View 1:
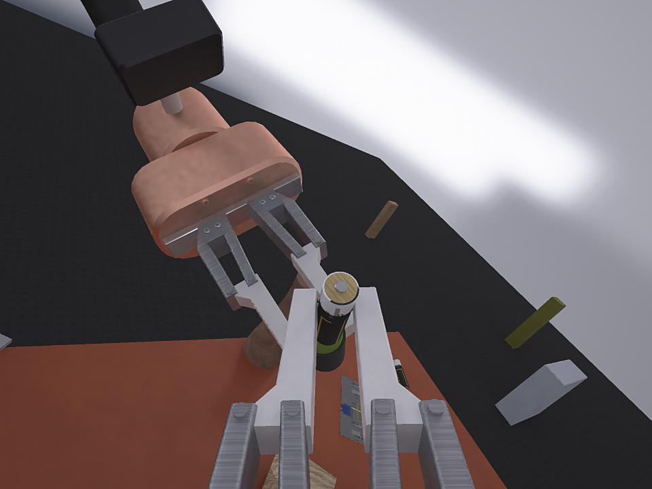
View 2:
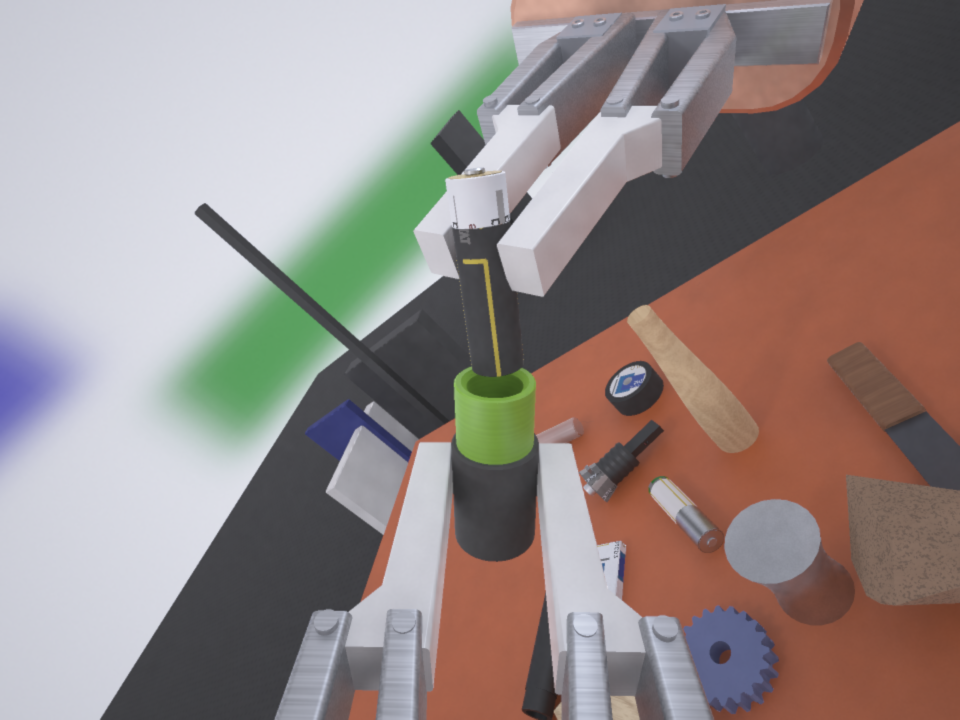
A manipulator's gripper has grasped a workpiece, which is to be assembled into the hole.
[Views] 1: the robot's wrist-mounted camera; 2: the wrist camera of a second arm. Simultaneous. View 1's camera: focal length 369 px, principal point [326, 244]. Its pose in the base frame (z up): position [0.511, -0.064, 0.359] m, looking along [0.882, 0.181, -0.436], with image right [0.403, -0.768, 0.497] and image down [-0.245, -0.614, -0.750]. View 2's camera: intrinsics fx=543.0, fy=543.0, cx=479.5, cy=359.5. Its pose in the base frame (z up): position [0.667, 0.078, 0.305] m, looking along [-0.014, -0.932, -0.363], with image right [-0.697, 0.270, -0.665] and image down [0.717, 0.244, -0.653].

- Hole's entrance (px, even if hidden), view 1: [322, 321]
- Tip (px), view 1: [327, 331]
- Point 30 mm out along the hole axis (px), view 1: [319, 297]
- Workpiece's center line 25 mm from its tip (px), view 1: [333, 312]
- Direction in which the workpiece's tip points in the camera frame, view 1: [-0.10, 0.54, 0.84]
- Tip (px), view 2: [498, 366]
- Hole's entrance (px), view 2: [494, 380]
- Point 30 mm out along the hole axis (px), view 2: [495, 270]
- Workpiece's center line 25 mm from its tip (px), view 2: [487, 277]
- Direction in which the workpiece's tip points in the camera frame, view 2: [0.12, 0.92, 0.38]
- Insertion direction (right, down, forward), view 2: [0.01, 0.89, 0.45]
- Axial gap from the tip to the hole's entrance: 1.0 mm
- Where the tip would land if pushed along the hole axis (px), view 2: [498, 369]
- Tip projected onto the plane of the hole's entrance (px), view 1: [327, 332]
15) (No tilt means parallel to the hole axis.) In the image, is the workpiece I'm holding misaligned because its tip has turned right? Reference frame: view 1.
No
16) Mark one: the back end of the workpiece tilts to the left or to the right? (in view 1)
right
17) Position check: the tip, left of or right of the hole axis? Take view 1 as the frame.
Right
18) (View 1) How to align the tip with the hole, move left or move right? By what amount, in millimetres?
2.1 mm left
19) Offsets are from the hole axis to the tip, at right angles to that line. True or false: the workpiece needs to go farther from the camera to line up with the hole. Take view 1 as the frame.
True
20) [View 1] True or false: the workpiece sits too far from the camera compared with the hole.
False
